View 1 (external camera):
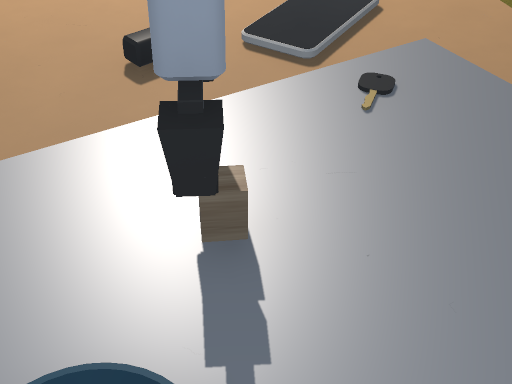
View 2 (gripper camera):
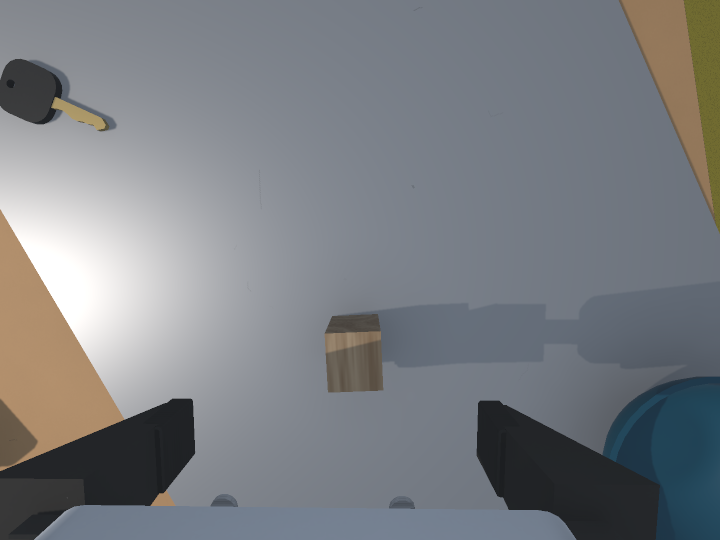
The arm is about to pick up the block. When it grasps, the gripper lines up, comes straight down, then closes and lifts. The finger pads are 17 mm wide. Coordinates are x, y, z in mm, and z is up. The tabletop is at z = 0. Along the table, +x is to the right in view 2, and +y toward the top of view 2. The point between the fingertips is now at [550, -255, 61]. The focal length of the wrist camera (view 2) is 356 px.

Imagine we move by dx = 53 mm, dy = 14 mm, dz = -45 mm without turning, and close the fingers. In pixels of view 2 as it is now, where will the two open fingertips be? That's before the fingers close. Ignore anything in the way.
[358, 346] and [565, 347]

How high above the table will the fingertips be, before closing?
15 mm

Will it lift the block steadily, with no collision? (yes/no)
no

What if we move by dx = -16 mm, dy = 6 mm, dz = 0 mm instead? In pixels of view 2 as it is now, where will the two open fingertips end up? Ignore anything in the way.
[147, 407] and [429, 409]

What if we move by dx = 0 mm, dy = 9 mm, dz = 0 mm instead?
[193, 400] and [477, 402]

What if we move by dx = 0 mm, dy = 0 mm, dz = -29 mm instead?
[228, 389] and [454, 390]
